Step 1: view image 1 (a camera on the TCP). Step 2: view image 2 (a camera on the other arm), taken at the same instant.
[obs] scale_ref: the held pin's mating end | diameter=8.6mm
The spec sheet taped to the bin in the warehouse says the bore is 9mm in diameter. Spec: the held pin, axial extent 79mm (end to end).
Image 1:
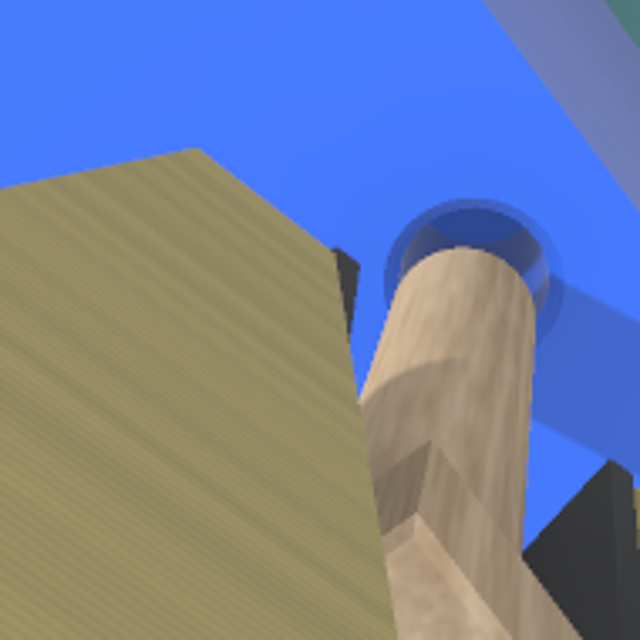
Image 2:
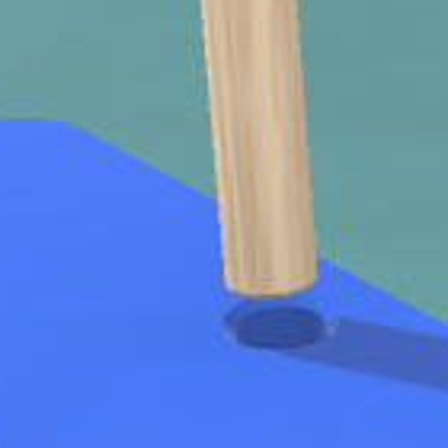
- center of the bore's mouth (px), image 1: (474, 284)
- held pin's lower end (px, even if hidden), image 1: (463, 318)
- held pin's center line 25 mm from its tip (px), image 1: (446, 406)
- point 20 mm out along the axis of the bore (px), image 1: (469, 418)
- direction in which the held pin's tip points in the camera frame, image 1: [0.01, -0.30, 0.95]
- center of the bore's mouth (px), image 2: (280, 320)
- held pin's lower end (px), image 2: (272, 287)
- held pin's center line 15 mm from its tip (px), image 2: (259, 129)
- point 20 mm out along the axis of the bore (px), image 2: (268, 126)
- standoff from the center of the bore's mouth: 4.0 mm
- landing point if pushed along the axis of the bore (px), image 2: (274, 324)
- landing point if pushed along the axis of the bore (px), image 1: (464, 294)

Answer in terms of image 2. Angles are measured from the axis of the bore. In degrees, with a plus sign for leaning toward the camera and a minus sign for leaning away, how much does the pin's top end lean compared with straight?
-11°

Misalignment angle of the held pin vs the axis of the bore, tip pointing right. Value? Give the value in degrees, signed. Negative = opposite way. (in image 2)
1

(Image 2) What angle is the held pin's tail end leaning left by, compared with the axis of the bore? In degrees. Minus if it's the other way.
1

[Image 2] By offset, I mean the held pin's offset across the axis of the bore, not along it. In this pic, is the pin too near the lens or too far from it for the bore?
Too near

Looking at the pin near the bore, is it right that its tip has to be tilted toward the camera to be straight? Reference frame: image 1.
Yes

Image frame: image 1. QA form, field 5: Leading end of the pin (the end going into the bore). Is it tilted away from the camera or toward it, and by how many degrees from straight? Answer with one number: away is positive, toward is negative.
11°
